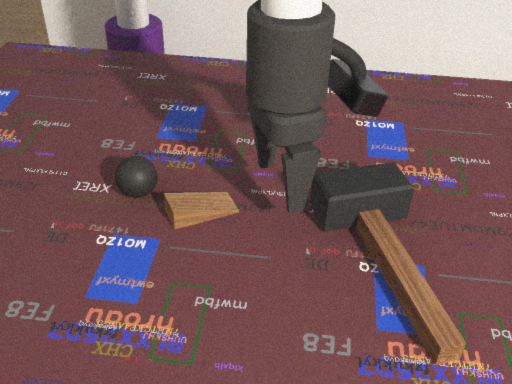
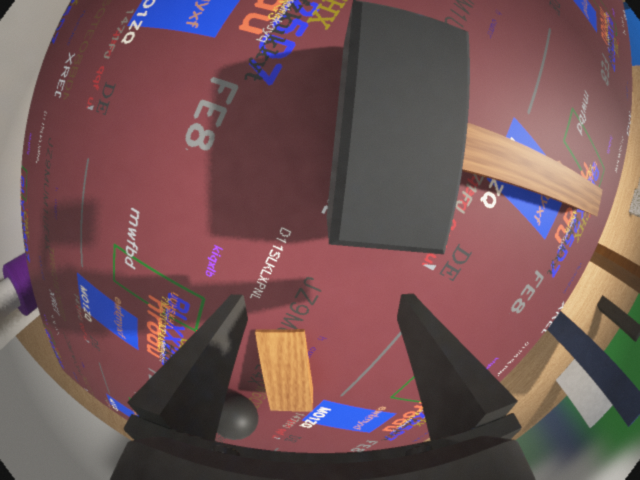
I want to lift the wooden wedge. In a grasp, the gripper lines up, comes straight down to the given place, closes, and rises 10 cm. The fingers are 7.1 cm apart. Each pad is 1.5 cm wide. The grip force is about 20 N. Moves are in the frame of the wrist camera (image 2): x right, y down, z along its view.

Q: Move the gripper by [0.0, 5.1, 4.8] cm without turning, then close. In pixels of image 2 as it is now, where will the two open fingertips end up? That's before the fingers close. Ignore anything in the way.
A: [270, 356] and [371, 356]

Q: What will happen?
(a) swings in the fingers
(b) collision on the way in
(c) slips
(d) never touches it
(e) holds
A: b
